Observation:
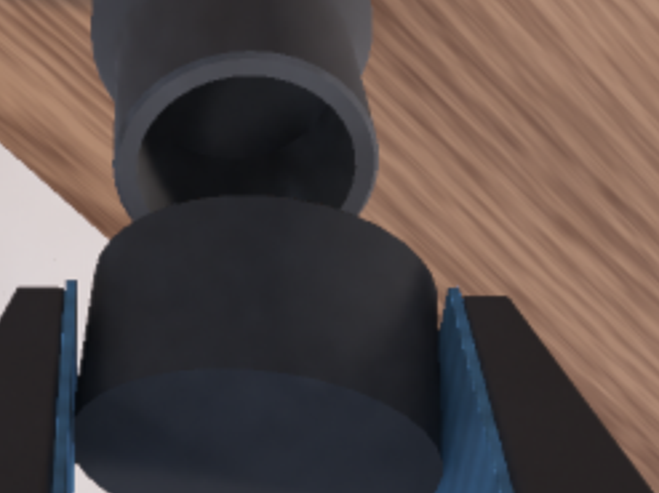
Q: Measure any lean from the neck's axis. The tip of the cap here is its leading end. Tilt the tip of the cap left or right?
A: Left

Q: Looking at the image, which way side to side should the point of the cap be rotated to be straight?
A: Left

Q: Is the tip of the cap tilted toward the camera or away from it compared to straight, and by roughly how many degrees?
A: Toward the camera, 17.9°

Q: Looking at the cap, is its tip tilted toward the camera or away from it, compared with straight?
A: toward

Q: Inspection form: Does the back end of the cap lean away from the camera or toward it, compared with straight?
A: The back end leans 17.9° away from the camera.

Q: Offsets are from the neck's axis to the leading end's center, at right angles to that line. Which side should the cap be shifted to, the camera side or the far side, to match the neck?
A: The camera side, 4.1 mm.
